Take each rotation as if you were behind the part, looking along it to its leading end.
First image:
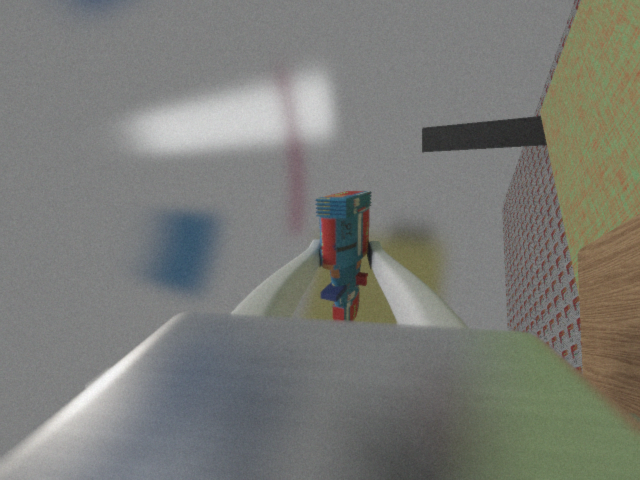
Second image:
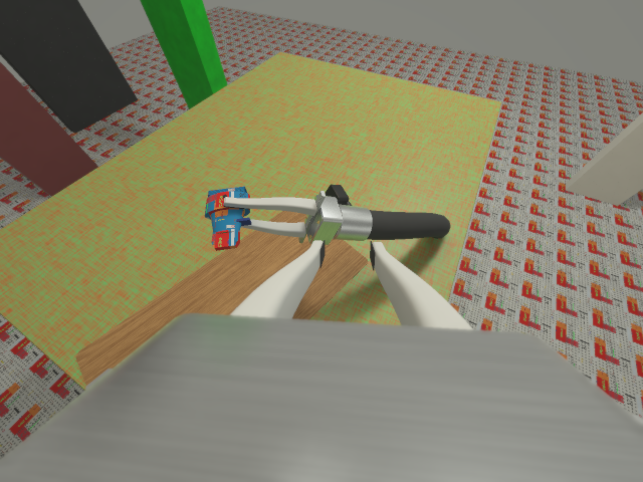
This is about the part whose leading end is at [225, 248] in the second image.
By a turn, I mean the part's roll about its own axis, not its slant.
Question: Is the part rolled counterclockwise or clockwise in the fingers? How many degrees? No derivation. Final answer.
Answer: clockwise, 21°

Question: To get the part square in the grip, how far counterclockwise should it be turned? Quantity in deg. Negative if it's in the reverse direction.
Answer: 21
